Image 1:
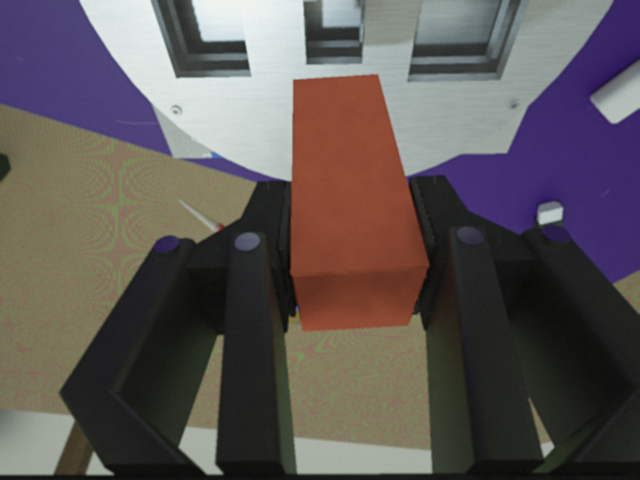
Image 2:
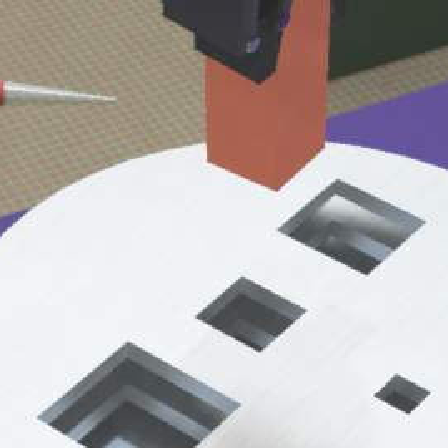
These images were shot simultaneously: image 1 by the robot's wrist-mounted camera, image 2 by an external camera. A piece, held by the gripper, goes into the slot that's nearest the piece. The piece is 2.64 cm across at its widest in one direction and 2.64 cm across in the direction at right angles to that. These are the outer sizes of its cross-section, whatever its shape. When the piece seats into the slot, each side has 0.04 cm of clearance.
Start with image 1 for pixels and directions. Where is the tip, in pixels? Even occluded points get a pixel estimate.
[335, 113]
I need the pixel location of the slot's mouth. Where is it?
[334, 34]
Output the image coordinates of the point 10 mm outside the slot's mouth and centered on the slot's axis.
[334, 43]
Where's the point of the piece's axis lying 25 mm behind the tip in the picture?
[341, 162]
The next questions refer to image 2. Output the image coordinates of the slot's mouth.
[251, 313]
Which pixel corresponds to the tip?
[265, 156]
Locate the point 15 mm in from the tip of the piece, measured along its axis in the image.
[266, 117]
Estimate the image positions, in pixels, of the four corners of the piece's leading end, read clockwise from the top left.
[208, 162], [255, 121], [323, 149], [276, 192]
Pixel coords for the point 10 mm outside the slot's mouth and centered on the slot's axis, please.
[252, 291]
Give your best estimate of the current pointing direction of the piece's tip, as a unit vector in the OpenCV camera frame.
[0.04, 0.74, 0.67]
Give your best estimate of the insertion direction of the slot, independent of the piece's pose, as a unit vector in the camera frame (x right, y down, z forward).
[-0.01, 0.75, 0.67]
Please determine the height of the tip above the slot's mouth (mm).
66
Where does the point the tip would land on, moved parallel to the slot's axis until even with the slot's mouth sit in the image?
[253, 312]
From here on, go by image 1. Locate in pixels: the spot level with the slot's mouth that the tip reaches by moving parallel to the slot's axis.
[332, 33]
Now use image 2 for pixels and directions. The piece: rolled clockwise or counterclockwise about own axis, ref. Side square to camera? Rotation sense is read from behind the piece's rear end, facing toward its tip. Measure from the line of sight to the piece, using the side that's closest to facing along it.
Clockwise
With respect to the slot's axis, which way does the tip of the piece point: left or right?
Right
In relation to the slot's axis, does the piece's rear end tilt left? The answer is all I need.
Yes
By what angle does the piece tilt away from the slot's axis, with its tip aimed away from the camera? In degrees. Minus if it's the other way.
0.9
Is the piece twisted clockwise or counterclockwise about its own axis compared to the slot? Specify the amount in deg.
1.3° counterclockwise
